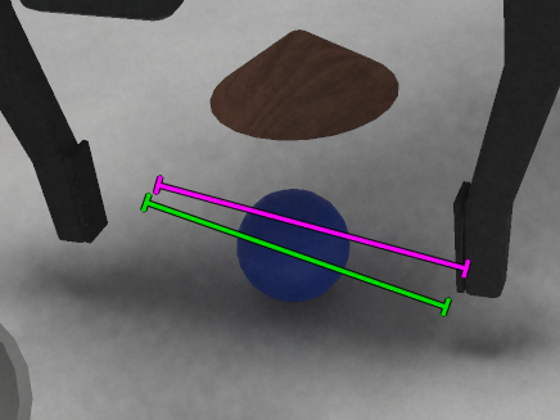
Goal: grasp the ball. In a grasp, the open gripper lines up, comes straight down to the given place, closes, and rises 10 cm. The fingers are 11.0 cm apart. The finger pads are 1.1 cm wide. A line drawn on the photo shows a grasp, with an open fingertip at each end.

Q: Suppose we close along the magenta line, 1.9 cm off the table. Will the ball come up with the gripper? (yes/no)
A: yes
